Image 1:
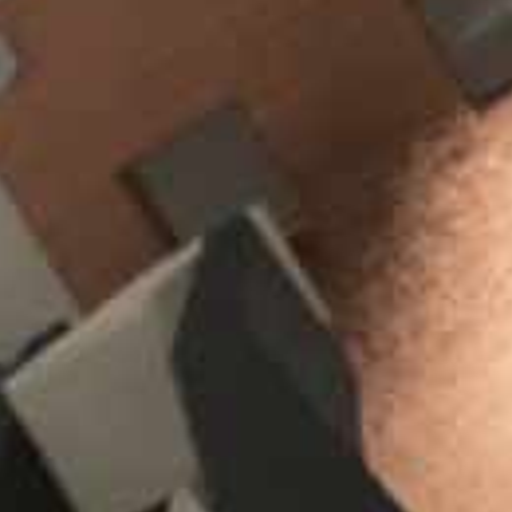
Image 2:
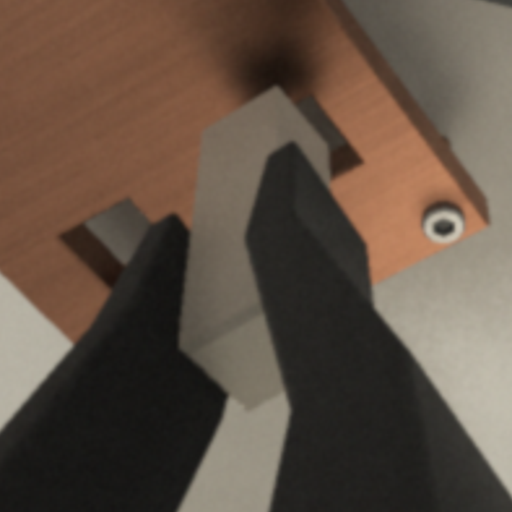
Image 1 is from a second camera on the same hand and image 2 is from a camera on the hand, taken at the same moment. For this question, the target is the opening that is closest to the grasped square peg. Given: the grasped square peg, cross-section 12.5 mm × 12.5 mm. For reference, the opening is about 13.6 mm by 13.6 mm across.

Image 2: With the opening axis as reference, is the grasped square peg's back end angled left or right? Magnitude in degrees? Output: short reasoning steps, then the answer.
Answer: Tip at x=266, y=133
30 mm back along its center line: x=262, y=293
If it were straight, that would be at x=239, y=288
The difference has a component of 24.0 px right
At about 8.8 px/mm, that's 24.0 / 8.8 = 2.7 mm
Its back end leans asin(2.7 / 30) = 5° that way, so its tip points left
So: 5 degrees right

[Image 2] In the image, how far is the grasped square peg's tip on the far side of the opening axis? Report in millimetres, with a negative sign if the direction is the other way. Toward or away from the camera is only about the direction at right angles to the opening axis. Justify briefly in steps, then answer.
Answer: Image 2: tip at x=266, y=133, opening at x=298, y=151
Image 1: tip at x=241, y=291, opening at x=211, y=196
Let g be the gap along the axis, d the offset away from image 2's camera, and s the offset to the right in image 2
s ≈ -5.0 mm
In image 2 it looks -1.9 mm out along the axis: 0.59 g + 0.81 d + 0.02 s = -1.9
In image 1 it looks 5.3 mm out along the axis: 0.24 g - 0.86 d + 0.45 s = 5.3
Solving: g = 6.5 mm, d = -7.0 mm
So: -7.0

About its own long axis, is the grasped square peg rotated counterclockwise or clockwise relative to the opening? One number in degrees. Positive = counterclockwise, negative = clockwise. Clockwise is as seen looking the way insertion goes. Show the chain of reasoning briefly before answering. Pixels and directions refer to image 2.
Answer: Across its tip, its midline runs from x=234, y=152 to x=297, y=115
Matched to the opening, that would run from x=234, y=152 to x=297, y=115
So it's rolled about 0°
So: 0

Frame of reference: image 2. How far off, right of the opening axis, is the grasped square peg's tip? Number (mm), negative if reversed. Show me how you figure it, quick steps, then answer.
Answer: Tip at x=266, y=133, opening at x=298, y=151
Gap along the axis ≈ 6.5 mm
Pushed straight in, it lands at x=270, y=108
Its miss has a component of 34.0 px left
Scale that way ≈ 6.76 px/mm
Offset = 34.0 / 6.76 = 5.0 mm
So: -5.0
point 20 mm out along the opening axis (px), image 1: x=176, y=242
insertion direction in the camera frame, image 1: [0.01, 0.00, 1.00]
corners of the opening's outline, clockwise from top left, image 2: x=235, y=140, x=310, y=97, x=361, y=162, x=286, y=202
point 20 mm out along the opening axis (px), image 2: x=287, y=242
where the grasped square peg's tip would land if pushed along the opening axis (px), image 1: x=249, y=273
